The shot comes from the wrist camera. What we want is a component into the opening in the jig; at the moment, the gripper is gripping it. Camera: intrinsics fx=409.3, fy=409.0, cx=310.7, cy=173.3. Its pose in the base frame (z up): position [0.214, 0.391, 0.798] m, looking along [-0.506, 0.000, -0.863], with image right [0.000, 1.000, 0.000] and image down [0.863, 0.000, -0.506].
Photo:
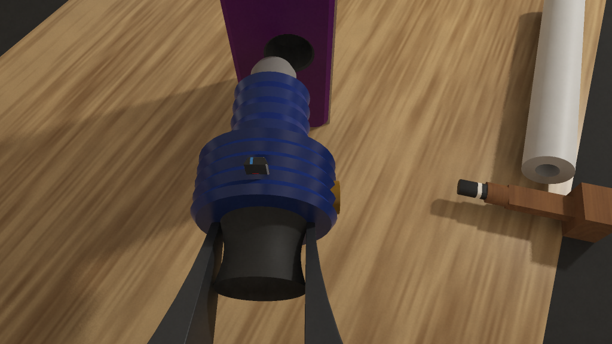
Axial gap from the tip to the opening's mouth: 8.4 mm

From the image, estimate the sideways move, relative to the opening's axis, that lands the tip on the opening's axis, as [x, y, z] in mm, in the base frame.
[0.0, 4.9, -0.7]
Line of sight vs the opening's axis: 43 degrees
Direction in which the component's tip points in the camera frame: [0.00, -0.86, 0.51]
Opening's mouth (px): x=289, y=54
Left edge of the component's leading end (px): x=255, y=68

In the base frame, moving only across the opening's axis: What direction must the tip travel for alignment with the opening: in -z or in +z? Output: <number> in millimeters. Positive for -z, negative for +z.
0.7

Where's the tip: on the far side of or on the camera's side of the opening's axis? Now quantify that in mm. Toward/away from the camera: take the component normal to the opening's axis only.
Camera's side, 0.2 mm
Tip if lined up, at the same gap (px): x=288, y=71

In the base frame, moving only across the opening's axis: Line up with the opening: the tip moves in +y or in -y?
+y
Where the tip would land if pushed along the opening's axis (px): x=275, y=52

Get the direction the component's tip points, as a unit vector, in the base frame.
[-1.00, 0.00, 0.00]
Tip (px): x=274, y=70
